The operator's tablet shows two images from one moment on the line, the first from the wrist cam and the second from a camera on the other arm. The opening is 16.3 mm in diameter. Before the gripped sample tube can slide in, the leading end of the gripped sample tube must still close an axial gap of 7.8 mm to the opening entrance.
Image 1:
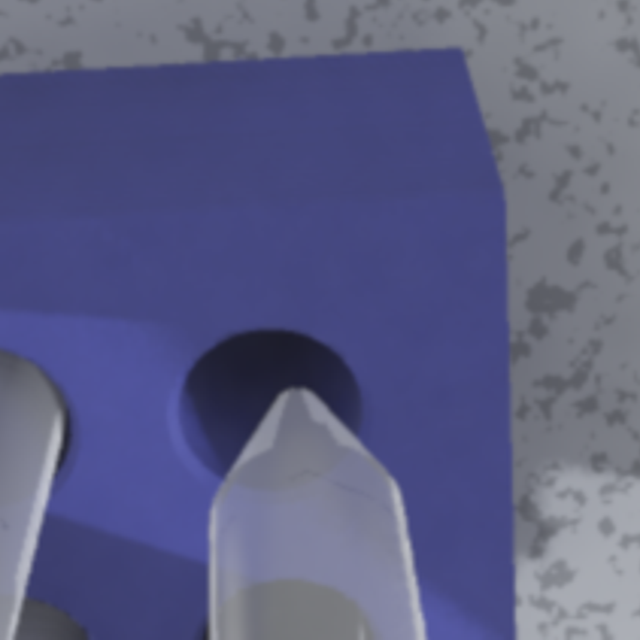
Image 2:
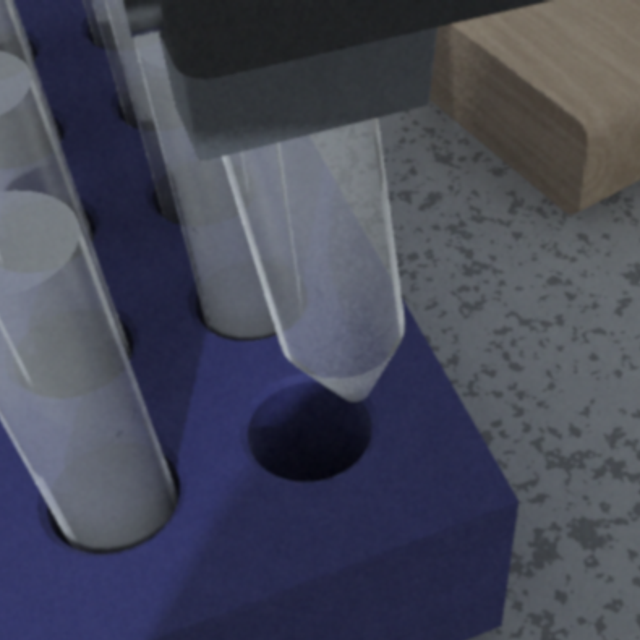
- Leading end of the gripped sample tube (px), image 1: (296, 407)
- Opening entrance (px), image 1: (270, 416)
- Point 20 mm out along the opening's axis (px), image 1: (266, 571)
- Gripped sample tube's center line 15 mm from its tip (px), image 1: (308, 540)
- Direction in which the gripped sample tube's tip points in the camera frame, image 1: [-0.08, -0.35, 0.93]
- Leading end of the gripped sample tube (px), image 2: (355, 389)
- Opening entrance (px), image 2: (309, 426)
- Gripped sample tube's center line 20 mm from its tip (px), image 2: (332, 286)
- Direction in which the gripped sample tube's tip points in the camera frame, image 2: [0.05, 0.55, 0.83]
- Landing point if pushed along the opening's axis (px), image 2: (358, 426)
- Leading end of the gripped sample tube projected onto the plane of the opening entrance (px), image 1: (296, 355)
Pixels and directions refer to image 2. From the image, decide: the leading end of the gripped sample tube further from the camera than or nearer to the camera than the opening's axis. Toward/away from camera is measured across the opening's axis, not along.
Nearer
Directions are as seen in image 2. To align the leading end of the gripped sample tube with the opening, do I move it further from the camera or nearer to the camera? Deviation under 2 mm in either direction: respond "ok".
ok
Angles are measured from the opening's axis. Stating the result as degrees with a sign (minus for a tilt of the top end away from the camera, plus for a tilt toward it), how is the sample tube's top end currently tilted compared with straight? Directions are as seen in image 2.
+4°
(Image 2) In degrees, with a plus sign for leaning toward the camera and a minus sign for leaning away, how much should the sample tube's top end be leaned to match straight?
-4°
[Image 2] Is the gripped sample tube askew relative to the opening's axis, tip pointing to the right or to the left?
Right
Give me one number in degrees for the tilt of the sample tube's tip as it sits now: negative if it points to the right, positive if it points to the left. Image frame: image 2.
-4°
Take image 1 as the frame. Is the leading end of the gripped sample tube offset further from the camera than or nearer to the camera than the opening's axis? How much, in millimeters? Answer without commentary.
6 mm nearer
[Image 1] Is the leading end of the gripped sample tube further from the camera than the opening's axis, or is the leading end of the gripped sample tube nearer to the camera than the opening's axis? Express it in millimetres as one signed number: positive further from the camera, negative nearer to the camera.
-6
